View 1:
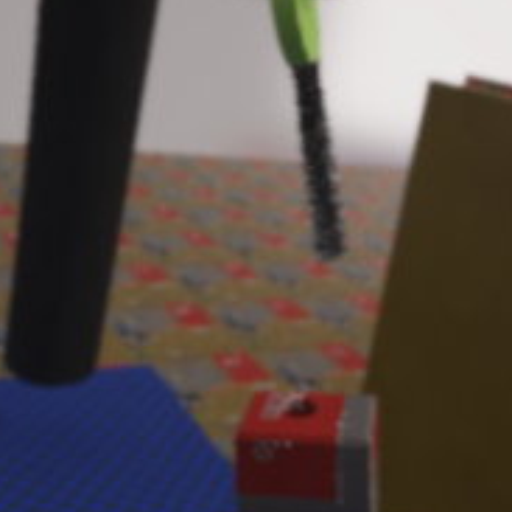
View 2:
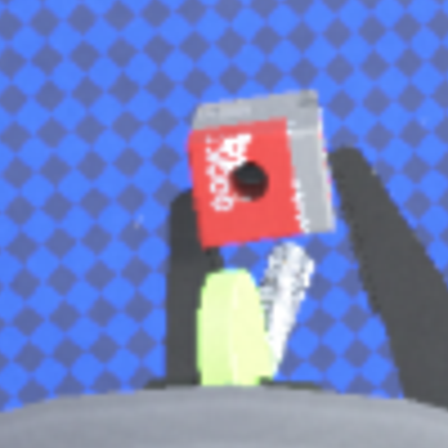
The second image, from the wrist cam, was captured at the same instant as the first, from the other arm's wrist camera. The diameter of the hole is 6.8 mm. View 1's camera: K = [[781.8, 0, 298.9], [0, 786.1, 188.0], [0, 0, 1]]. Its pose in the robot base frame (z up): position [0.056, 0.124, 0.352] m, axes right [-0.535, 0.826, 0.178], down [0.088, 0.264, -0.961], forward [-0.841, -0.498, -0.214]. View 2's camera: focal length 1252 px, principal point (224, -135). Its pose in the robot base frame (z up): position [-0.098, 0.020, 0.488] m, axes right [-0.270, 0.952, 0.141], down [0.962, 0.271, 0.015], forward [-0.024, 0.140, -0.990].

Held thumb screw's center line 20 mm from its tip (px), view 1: (314, 131)
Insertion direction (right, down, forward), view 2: [0.06, -0.04, 1.00]
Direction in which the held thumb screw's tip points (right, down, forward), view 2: [0.19, -0.04, 0.98]
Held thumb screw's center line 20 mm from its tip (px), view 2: (268, 320)
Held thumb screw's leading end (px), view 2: (291, 264)
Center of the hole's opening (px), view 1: (299, 408)
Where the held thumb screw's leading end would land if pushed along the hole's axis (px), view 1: (334, 422)
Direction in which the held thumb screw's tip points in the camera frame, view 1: [0.15, 0.98, 0.14]

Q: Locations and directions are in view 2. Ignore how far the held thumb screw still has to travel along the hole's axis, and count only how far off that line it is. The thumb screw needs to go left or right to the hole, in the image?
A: Left
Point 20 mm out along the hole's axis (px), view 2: (243, 221)
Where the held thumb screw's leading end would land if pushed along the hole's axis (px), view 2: (291, 202)

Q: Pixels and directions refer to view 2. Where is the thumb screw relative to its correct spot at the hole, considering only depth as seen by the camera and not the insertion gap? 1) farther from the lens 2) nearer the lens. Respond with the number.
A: 1

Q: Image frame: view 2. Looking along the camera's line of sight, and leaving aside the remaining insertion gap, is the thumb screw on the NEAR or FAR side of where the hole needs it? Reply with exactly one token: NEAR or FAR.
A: FAR
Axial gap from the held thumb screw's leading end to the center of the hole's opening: 28.3 mm

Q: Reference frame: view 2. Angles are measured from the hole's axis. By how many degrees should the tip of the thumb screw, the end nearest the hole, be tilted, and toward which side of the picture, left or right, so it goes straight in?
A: 8° to the left

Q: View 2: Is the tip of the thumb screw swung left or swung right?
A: It's swung right.
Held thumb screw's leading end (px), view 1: (332, 256)
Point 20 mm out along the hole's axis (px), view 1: (297, 296)
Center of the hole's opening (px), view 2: (248, 181)
